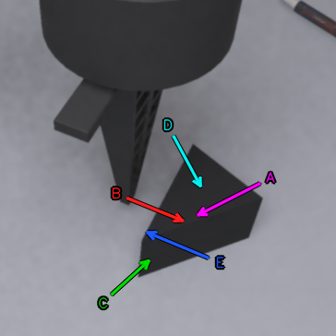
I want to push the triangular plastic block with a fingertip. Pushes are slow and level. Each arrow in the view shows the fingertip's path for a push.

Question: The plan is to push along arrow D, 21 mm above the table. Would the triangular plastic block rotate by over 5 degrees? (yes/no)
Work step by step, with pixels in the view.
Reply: The push goes from (173, 136) to (200, 185).
In the view, it goes mostly down.
The center of mass is at (195, 213).
The push's line passes right of the center of mass.
Pushing down, right of the center of mass, turns it clockwise.
Answer: yes
